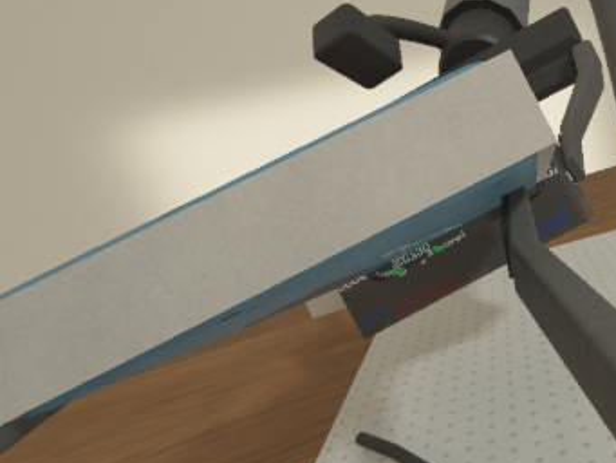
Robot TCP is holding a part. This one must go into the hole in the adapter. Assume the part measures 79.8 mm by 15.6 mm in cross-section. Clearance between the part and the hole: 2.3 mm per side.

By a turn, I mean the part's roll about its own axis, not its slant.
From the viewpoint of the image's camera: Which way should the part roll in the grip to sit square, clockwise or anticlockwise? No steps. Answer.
Clockwise
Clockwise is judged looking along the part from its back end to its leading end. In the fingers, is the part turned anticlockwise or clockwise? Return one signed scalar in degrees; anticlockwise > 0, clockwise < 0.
20
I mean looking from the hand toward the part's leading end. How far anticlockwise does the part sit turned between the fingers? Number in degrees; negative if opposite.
20
